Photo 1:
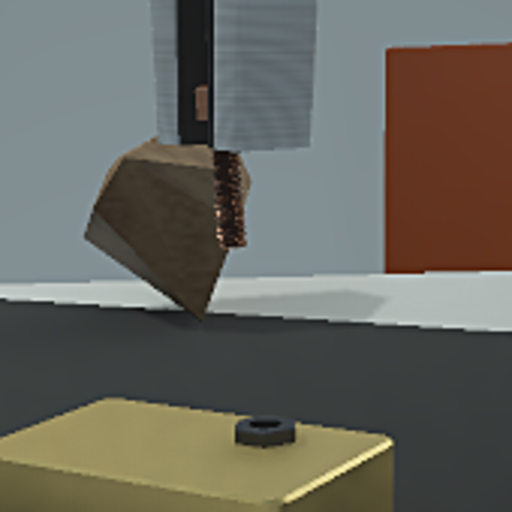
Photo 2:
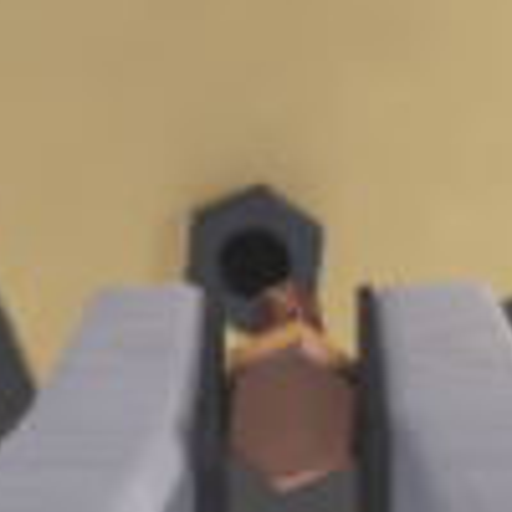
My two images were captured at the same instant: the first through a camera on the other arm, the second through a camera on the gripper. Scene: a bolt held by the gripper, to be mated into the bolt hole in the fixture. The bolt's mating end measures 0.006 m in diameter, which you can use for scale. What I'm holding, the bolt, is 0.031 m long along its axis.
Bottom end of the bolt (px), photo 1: (233, 246)
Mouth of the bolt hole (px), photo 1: (265, 423)
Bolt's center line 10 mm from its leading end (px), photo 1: (228, 195)
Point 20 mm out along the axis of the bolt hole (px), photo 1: (262, 329)
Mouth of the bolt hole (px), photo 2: (254, 264)
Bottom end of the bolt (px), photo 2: (286, 320)
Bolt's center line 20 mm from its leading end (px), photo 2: (290, 379)
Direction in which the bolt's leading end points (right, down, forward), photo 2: [0.02, -0.17, 0.99]
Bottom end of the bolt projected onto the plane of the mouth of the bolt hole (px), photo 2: (284, 215)
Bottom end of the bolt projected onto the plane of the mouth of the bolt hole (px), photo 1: (239, 425)
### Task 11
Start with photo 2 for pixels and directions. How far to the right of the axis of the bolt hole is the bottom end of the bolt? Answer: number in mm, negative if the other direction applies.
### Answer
+3
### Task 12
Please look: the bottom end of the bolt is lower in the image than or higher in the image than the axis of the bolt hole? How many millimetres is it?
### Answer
5 mm higher
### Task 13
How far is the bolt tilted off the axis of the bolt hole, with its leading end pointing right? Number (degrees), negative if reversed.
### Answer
0
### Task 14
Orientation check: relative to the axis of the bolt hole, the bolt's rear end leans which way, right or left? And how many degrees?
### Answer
0°
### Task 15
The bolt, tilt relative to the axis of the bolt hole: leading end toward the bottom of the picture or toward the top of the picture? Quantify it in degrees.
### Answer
3° down
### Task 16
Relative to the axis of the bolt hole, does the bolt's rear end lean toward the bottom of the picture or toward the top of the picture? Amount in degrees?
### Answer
3° up
